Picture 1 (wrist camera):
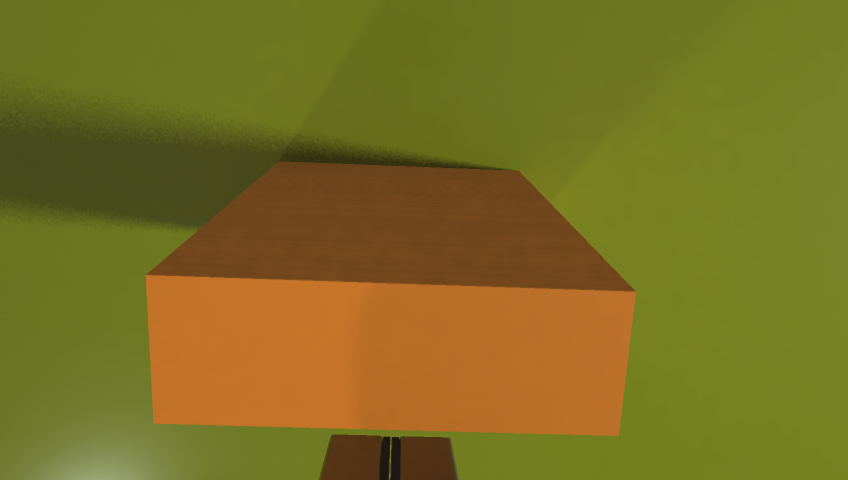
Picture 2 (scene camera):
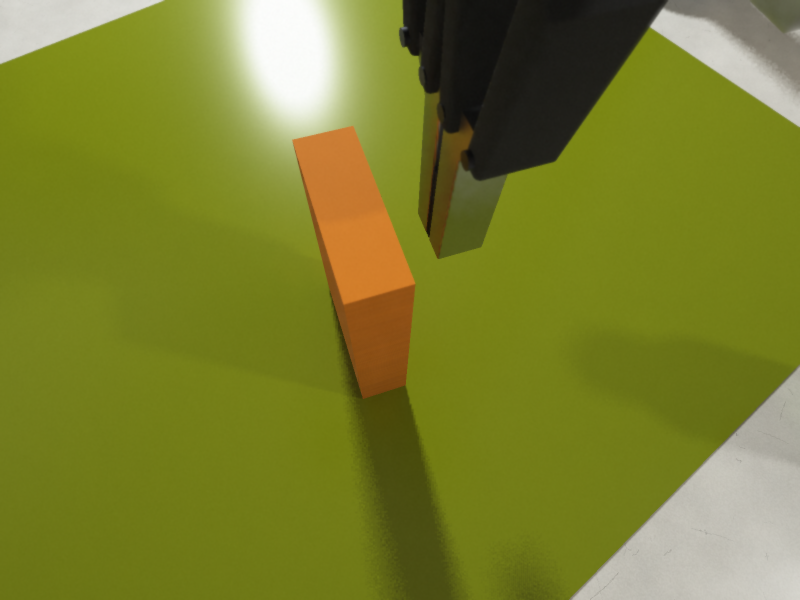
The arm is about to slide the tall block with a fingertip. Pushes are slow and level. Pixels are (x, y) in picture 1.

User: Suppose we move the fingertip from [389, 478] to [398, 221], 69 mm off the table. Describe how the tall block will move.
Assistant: It starts to tip over.
